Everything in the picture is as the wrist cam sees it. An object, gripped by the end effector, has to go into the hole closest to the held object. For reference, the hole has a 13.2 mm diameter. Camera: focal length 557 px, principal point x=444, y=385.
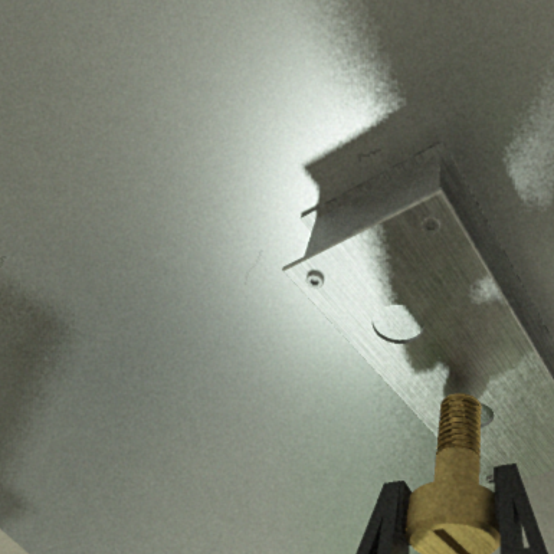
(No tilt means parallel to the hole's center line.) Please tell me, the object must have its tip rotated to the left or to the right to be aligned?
To the left.
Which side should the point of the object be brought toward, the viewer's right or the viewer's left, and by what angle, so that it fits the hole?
The viewer's left, 3°
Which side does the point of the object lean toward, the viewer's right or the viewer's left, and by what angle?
The viewer's right, 3°
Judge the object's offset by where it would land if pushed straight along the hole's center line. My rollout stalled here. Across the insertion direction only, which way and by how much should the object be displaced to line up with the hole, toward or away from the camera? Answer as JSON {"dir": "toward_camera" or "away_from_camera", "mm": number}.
{"dir": "away_from_camera", "mm": 9.2}
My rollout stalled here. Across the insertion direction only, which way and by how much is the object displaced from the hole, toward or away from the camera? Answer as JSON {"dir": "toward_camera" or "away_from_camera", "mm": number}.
{"dir": "toward_camera", "mm": 9.2}
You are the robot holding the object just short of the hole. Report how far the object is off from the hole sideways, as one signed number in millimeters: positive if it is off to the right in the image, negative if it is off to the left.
-3.2 mm
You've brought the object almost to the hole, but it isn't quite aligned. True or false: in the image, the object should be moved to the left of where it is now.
False
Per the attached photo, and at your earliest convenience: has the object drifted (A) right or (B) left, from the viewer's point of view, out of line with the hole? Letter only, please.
B
